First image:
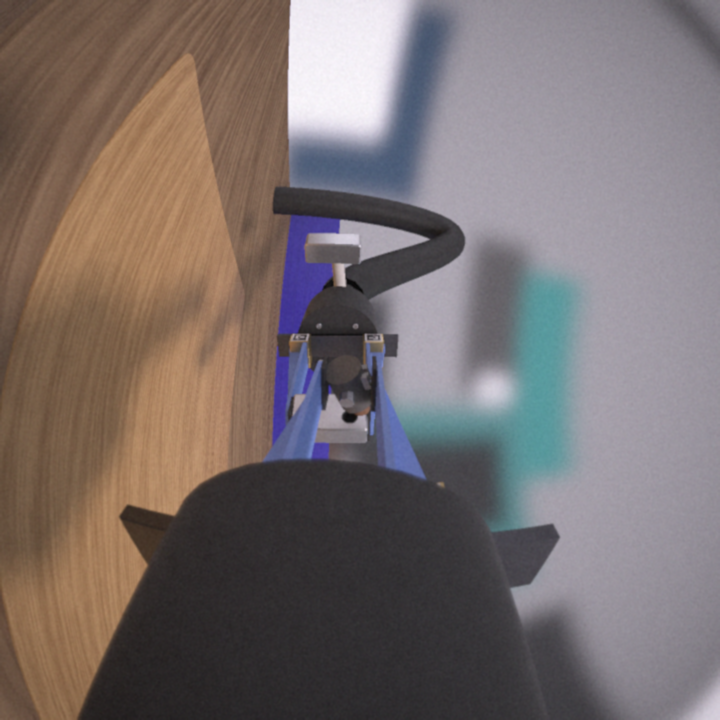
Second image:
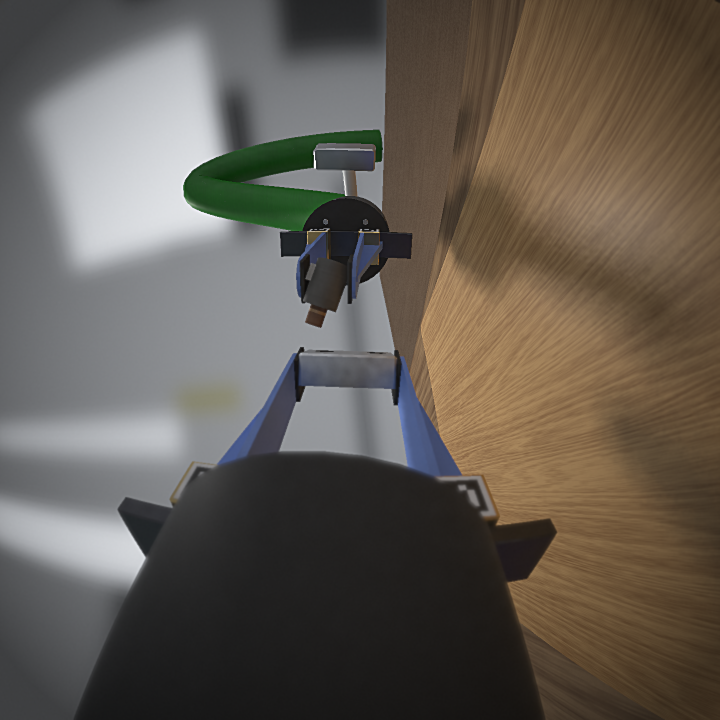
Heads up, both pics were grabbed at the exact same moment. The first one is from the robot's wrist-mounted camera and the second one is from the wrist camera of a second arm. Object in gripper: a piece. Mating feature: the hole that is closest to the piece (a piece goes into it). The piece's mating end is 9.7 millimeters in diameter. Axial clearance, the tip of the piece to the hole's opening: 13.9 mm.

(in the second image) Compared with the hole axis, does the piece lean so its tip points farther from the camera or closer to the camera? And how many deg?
3° farther
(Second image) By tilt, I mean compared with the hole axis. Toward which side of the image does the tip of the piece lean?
Left
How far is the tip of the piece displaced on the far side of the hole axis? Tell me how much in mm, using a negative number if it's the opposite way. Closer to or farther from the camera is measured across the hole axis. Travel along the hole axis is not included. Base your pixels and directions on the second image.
5.2
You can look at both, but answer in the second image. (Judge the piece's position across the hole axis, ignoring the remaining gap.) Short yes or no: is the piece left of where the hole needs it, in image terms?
Yes
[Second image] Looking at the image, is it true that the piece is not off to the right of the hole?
Yes
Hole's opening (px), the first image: (349, 416)
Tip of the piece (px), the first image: (362, 409)
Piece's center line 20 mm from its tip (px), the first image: (351, 388)
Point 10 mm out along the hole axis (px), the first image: (349, 407)
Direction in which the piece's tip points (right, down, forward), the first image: [0.28, 0.67, 0.68]
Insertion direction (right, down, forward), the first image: [-0.02, 0.69, 0.72]
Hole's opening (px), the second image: (324, 351)
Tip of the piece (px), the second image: (313, 325)
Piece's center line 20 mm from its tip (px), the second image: (324, 290)
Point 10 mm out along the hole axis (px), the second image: (325, 332)
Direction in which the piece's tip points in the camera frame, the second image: [-0.33, 0.94, 0.10]
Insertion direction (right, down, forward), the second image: [-0.03, 1.00, 0.09]
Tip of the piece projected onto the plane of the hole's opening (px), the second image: (312, 350)
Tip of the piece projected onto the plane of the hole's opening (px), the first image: (361, 422)
